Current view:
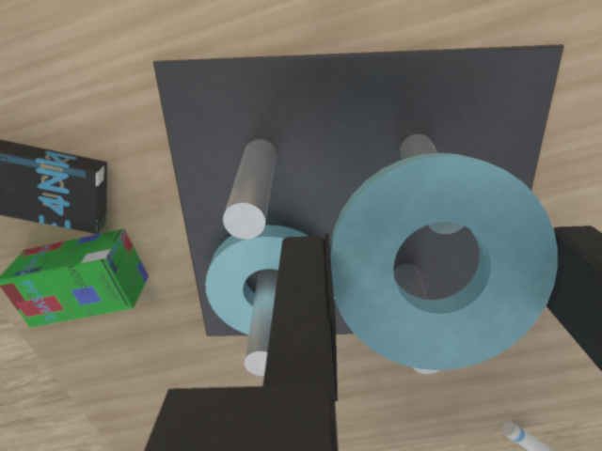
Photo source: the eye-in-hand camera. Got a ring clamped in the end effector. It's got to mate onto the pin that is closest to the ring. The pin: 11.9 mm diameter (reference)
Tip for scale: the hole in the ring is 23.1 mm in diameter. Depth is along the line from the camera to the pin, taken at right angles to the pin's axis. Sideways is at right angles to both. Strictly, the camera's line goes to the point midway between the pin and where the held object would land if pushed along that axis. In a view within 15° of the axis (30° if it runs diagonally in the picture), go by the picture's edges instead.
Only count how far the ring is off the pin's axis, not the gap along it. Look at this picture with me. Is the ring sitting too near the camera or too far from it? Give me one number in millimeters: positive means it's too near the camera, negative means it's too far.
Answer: -0.7 mm
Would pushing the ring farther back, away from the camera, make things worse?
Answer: Yes
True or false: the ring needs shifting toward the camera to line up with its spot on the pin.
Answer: True
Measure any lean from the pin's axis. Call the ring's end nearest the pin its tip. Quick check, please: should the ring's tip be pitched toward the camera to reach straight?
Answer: Yes
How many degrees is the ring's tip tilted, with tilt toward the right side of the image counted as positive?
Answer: -6.5°
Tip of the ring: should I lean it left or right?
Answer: Right.
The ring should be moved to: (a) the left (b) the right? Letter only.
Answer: b
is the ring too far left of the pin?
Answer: yes
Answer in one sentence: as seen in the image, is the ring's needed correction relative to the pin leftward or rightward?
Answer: Its needed correction is rightward.
